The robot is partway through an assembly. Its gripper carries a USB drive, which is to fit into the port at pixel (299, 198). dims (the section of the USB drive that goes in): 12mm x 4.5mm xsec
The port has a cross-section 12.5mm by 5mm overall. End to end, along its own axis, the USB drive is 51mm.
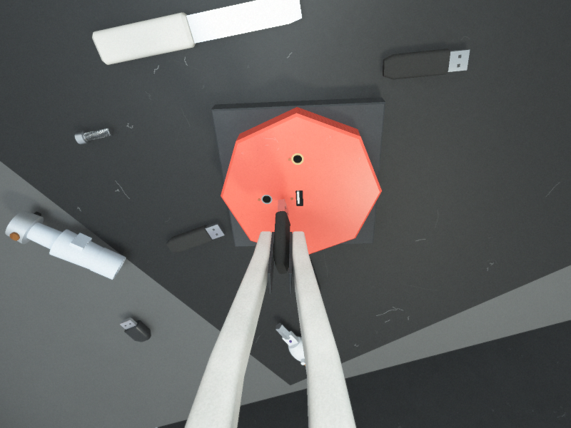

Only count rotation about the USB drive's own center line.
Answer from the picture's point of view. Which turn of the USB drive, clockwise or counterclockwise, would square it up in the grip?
clockwise
